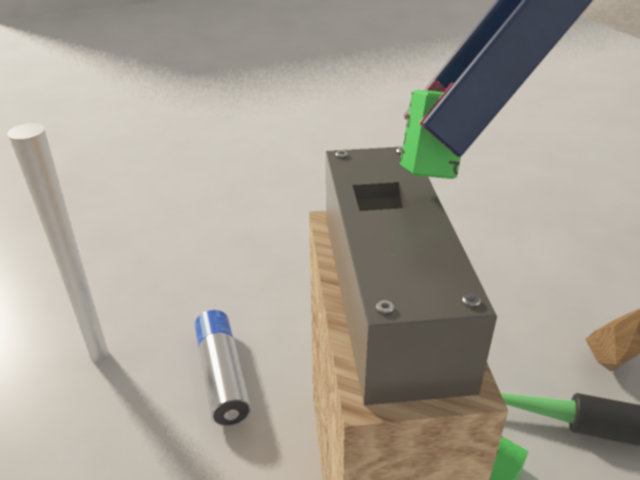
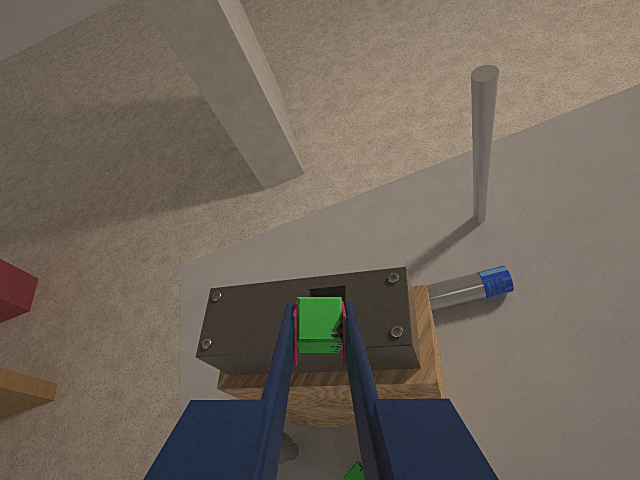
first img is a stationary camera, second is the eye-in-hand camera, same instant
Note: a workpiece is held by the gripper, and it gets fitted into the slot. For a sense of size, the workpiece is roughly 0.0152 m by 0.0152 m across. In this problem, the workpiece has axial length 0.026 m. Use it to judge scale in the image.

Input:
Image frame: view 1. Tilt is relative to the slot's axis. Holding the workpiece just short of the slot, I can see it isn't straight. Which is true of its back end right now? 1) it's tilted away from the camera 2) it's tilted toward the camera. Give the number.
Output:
1

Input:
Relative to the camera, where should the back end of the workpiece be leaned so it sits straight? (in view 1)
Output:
Toward the camera

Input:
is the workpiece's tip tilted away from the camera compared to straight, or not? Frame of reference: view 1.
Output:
no

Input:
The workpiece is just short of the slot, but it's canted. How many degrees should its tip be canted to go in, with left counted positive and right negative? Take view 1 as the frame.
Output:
-4°

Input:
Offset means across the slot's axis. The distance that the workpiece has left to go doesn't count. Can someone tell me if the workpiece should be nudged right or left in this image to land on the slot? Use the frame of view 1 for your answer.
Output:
It should be nudged left.

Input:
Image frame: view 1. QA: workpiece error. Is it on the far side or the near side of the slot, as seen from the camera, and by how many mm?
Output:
Far side, 4.3 mm

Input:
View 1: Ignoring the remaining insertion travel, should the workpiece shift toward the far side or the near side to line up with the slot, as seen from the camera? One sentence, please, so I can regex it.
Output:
It should shift toward the near side.

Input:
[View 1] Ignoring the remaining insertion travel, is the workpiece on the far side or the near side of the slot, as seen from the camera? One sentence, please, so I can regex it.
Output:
It is on the far side.
